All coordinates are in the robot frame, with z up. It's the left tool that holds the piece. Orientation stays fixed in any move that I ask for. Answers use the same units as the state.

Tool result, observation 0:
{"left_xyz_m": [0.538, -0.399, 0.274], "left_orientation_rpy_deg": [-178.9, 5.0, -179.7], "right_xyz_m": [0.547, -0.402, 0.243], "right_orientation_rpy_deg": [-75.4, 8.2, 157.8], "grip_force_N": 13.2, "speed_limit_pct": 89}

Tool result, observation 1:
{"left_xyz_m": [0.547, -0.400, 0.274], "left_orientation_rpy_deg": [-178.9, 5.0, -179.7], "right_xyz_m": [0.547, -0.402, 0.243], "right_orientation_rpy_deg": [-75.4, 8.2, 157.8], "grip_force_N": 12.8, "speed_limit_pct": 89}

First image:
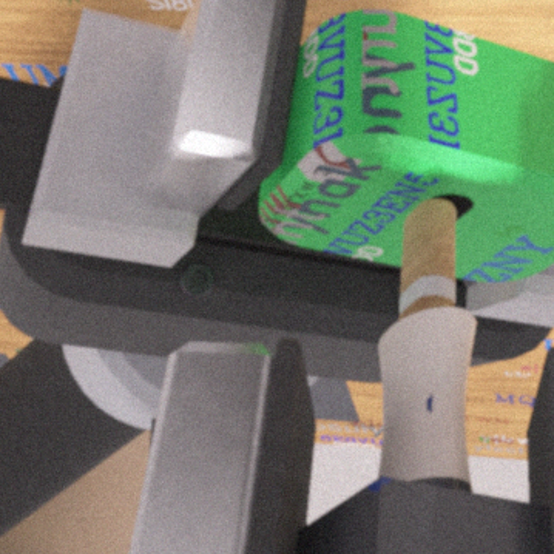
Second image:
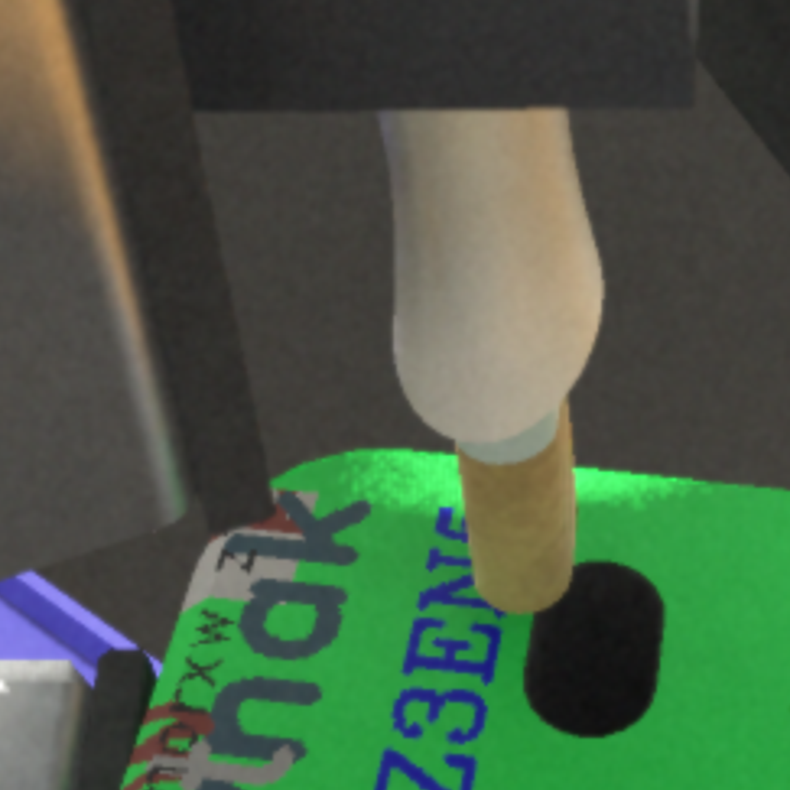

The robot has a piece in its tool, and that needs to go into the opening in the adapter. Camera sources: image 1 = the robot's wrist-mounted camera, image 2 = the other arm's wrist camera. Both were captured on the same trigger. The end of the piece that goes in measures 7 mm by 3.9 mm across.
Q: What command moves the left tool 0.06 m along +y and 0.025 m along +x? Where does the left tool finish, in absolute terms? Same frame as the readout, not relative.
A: [0.572, -0.340, 0.274]

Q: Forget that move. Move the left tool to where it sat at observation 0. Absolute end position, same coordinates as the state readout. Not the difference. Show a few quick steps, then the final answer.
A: Now at [0.547, -0.400, 0.274]
Move by [-0.009, 0.001, 0.000]
x: 0.547 - 0.009 = 0.538
y: -0.400 + 0.001 = -0.399
z: 0.274 + 0.000 = 0.274
Answer: [0.538, -0.399, 0.274]
